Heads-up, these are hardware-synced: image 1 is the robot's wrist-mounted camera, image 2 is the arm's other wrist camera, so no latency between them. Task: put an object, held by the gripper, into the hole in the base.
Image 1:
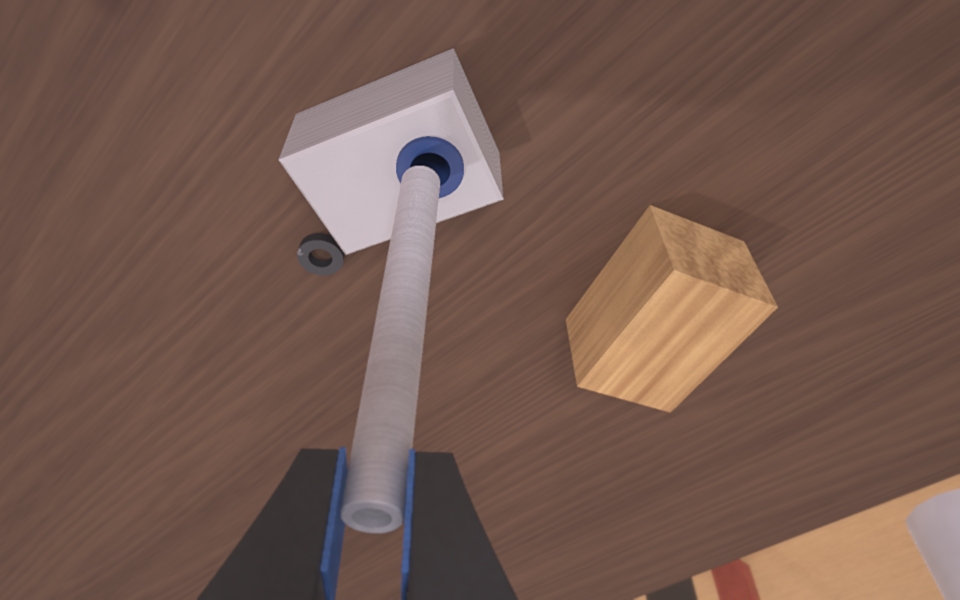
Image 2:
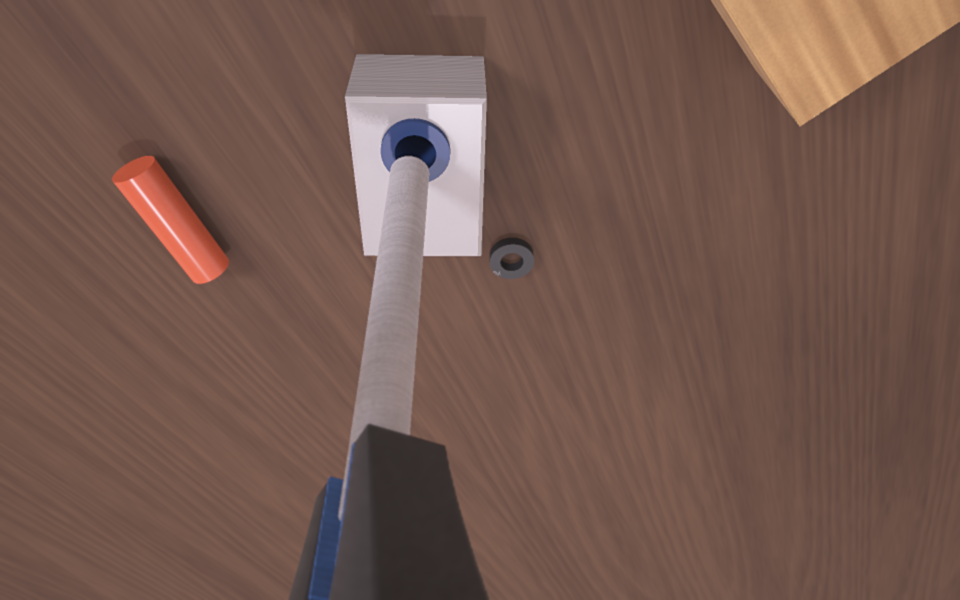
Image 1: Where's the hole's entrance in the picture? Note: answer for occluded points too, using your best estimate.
[430, 170]
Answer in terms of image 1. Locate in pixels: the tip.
[420, 182]
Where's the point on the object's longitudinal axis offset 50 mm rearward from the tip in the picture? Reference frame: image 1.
[403, 299]
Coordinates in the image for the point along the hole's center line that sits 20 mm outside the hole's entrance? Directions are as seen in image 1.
[427, 209]
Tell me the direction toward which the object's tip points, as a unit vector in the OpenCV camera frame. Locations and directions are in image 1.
[0.01, -0.69, 0.73]
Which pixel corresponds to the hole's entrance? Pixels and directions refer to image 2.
[415, 154]
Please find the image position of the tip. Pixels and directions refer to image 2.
[409, 173]
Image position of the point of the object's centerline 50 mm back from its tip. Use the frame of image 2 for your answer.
[396, 294]
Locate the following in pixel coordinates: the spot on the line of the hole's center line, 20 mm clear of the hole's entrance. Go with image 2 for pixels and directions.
[412, 192]
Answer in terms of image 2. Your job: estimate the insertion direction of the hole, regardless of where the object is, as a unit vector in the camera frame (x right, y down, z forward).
[-0.03, -0.69, 0.73]
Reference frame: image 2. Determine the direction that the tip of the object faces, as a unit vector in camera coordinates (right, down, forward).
[-0.01, -0.71, 0.70]
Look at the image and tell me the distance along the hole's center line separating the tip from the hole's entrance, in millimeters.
7.2 mm
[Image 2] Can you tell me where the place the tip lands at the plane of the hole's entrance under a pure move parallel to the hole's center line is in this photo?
[411, 160]
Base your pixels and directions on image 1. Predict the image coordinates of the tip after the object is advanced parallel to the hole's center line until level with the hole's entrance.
[421, 169]
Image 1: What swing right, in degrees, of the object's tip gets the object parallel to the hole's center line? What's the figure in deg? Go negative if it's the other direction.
-2
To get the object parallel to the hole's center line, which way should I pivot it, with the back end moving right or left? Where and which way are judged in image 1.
Right
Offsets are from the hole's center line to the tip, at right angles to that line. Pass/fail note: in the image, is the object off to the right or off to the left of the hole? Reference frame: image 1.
Off to the left
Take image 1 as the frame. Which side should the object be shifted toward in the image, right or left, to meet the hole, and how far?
Right, 2.4 mm
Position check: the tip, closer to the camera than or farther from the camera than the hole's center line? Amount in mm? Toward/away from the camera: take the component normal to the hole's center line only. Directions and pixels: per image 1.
Closer, 0.2 mm
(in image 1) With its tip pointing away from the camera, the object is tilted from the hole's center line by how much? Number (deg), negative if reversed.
0
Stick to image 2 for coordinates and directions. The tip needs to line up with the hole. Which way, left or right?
Right
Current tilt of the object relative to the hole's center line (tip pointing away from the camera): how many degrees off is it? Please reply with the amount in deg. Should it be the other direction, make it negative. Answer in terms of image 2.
-2
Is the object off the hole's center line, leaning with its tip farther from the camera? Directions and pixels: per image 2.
No
